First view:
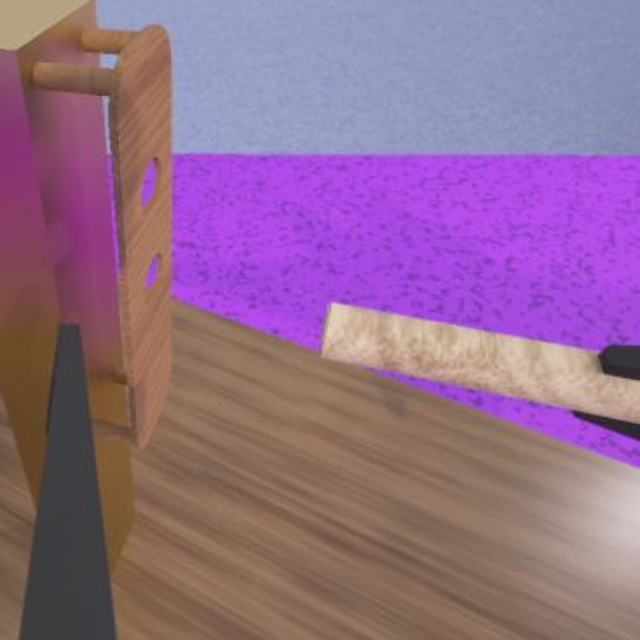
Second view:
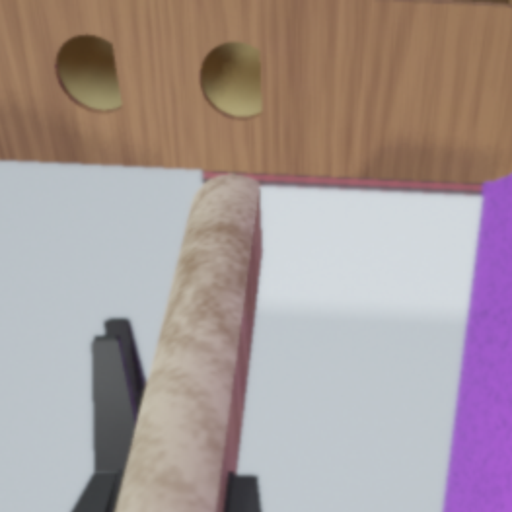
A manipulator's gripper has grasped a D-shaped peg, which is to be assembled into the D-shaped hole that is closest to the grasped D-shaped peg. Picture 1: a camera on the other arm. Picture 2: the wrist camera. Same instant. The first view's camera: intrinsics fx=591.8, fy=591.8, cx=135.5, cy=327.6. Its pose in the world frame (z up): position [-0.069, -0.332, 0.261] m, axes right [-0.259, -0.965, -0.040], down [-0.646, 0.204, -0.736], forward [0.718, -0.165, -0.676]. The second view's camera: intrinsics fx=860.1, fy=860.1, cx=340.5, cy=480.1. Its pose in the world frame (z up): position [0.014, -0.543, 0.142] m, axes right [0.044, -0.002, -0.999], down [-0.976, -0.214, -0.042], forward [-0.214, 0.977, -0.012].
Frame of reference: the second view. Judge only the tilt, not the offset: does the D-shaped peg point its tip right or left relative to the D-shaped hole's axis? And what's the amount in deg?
left, 1°
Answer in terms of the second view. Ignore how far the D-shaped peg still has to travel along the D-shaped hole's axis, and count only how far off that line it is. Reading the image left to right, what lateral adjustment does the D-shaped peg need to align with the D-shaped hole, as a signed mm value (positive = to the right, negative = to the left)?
-5 mm
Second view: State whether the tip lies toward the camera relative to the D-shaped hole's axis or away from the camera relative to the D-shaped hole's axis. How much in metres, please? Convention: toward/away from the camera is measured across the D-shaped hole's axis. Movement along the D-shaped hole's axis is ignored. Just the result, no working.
0.000 m
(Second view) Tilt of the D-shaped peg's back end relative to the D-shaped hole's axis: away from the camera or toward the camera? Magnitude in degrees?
toward, 2°
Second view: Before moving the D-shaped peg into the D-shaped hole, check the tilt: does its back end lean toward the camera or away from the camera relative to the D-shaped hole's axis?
toward
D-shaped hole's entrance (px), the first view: [154, 279]
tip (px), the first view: [323, 329]
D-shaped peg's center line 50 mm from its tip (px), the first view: [545, 373]
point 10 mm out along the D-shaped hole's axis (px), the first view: [189, 286]
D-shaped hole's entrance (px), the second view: [238, 82]
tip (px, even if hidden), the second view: [236, 215]
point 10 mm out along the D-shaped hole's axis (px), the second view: [232, 105]
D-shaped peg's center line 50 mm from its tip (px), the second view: [199, 432]
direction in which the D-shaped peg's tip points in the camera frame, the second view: [0.00, -0.72, 0.70]
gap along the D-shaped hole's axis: 0.045 m
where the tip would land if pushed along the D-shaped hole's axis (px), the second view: [261, 90]
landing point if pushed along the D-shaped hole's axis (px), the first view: [152, 295]
